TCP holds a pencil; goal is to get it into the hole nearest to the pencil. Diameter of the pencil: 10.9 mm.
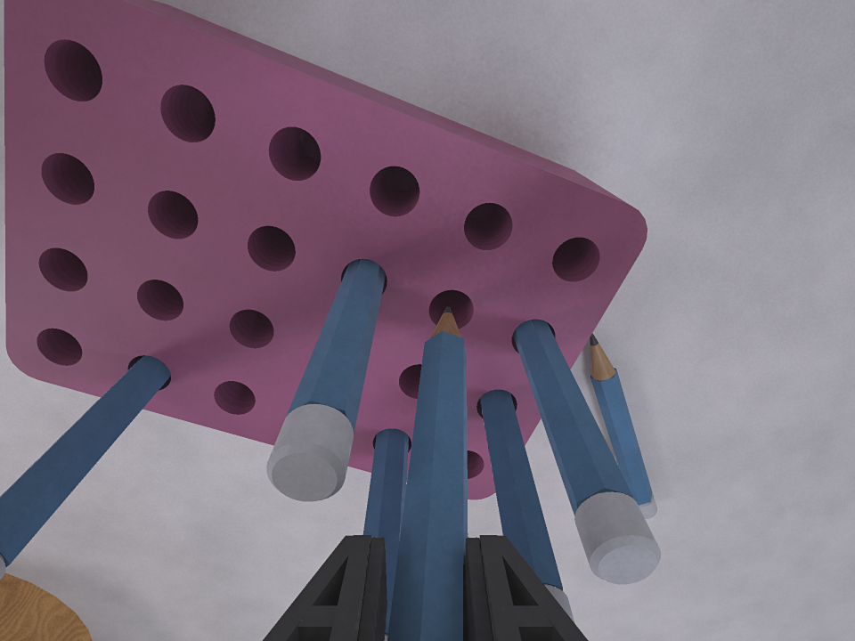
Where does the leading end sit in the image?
[448, 308]

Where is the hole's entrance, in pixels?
[451, 310]

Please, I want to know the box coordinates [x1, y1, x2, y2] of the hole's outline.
[428, 289, 473, 330]

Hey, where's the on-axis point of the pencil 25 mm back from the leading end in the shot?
[445, 361]

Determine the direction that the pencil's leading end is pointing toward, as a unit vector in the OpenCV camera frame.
[0.07, -0.51, 0.86]

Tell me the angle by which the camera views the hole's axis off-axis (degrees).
26

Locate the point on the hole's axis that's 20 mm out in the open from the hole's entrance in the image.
[455, 346]

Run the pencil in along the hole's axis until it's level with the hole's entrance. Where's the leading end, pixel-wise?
[448, 307]

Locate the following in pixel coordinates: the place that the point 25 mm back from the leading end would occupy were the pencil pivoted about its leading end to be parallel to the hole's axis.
[452, 354]

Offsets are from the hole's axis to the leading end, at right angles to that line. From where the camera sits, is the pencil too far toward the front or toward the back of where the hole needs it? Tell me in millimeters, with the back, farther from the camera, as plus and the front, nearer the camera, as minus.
-0.9 mm

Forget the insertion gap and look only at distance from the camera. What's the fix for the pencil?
Move it away from the camera.

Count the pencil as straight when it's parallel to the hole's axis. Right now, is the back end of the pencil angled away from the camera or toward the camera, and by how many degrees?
Away from the camera, 4 degrees

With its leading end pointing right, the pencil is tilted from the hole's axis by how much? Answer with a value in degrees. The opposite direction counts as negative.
4

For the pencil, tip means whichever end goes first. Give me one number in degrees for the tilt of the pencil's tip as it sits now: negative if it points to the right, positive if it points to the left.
-4°
